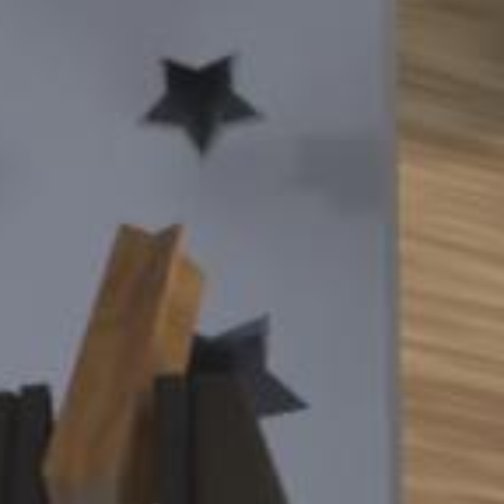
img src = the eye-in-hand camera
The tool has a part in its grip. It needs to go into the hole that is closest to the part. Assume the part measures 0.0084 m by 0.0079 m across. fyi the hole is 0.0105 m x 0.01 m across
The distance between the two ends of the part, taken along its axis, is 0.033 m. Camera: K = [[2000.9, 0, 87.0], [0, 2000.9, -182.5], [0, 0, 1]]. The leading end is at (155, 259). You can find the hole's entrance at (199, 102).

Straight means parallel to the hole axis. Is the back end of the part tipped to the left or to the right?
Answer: left
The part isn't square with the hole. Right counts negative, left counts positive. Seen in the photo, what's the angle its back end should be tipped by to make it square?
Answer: -8.5°
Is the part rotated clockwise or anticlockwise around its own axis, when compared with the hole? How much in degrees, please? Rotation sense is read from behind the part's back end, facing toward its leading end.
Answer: anticlockwise, 2.6 degrees
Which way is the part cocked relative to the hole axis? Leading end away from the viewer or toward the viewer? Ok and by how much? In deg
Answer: away, 1.6 degrees
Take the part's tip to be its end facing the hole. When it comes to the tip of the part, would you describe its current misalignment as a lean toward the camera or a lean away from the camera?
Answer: Away
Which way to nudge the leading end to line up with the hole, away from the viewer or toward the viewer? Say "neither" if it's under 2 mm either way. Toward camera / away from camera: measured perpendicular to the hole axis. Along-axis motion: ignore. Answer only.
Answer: toward
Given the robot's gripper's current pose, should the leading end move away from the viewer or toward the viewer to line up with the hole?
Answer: toward
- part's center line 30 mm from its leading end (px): (92, 486)
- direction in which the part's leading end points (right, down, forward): [0.17, -0.31, 0.93]
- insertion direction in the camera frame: [0.03, -0.33, 0.94]
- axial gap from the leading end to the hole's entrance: 14 mm
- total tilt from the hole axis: 8.6 degrees
